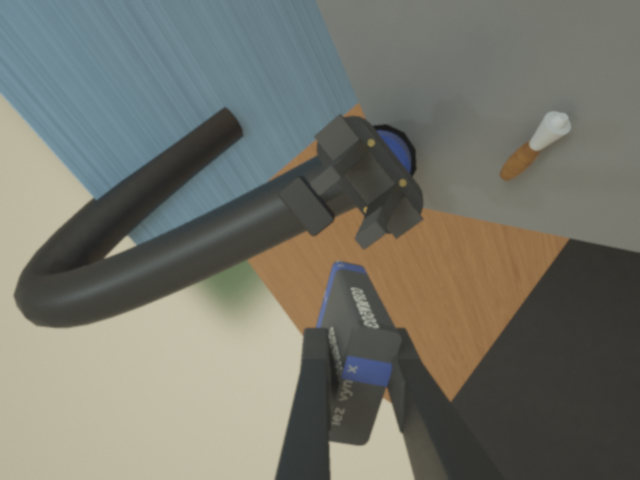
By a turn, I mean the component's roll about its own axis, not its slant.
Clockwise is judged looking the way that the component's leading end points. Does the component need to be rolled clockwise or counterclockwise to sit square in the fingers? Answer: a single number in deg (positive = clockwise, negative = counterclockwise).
-14
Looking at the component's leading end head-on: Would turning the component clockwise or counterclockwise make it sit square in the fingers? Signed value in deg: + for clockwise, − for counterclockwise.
+14
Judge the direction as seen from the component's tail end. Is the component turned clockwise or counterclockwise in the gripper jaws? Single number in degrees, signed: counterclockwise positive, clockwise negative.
-14
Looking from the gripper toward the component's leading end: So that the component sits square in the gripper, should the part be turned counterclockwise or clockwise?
Counterclockwise
